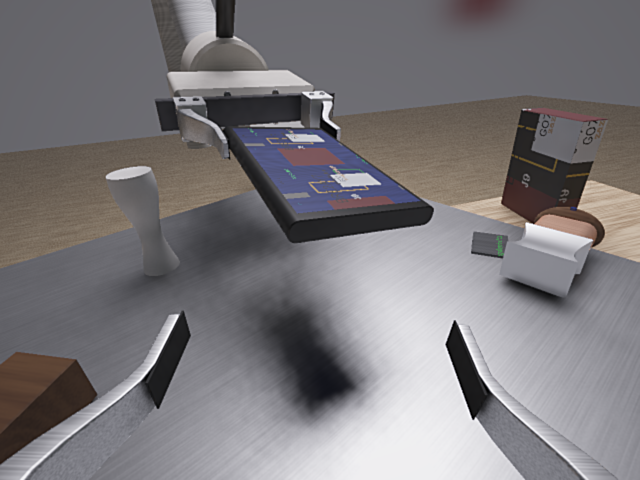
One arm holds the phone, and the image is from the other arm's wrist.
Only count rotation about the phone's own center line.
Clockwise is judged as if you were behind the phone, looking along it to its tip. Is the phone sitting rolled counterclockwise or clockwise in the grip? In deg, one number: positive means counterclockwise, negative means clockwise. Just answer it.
5

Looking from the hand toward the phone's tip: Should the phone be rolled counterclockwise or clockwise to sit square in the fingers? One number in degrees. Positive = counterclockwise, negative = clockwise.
-5
